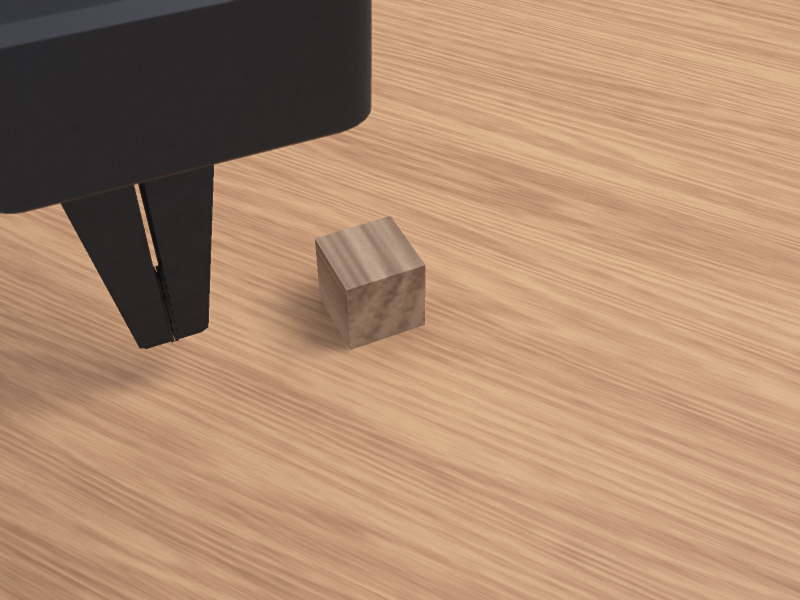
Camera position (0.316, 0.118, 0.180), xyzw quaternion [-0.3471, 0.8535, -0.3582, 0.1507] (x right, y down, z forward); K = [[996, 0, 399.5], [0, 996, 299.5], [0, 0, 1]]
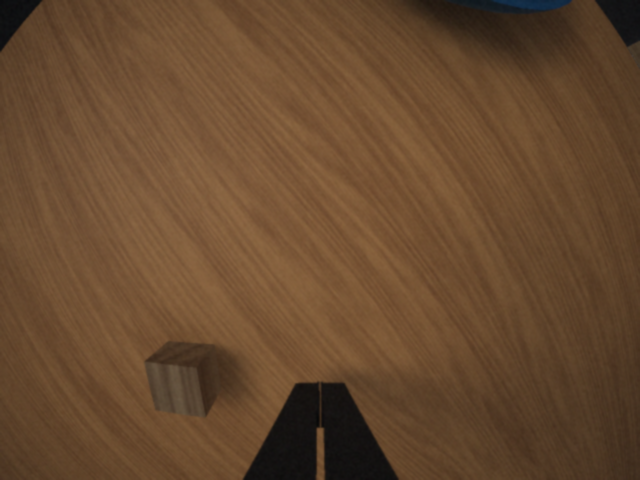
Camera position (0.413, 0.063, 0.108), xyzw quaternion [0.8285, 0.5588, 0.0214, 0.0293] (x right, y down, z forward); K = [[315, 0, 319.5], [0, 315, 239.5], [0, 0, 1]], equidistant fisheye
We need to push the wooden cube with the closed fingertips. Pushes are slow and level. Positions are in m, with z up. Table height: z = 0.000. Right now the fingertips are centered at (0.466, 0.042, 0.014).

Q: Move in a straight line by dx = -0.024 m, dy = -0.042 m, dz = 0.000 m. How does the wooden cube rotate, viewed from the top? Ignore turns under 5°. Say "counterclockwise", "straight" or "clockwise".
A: counterclockwise

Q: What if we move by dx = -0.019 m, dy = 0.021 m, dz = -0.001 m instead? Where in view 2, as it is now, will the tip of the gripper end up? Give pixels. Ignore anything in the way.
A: (359, 316)
